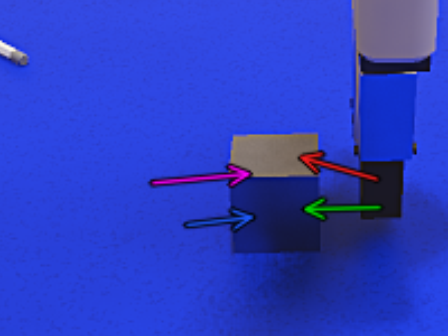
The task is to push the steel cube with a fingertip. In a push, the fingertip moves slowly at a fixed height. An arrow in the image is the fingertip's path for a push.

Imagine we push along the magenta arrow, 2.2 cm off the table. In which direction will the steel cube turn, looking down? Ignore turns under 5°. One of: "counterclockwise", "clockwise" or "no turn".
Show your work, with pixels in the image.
The push goes from (152, 183) to (248, 174).
In the image, it goes mostly right.
The center of mass is at (276, 193). Projected to the push's height, it's at (276, 186).
The push's line passes above the center of mass.
Pushing right, above the center of mass, turns it clockwise.
Answer: clockwise
